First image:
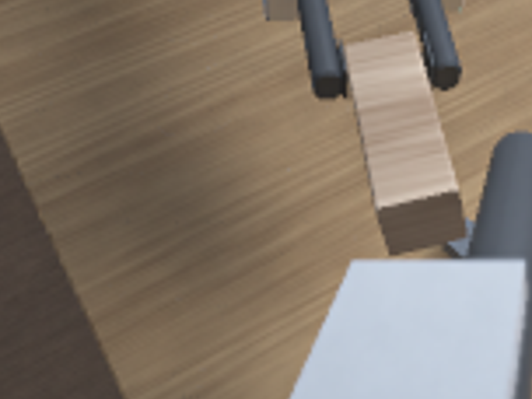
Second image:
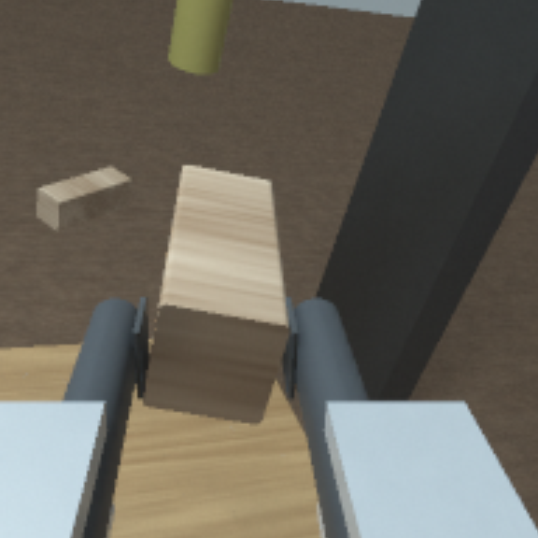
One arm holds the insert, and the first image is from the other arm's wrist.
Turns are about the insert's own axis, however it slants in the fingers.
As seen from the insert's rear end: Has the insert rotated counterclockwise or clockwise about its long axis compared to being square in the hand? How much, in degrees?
clockwise, 11°
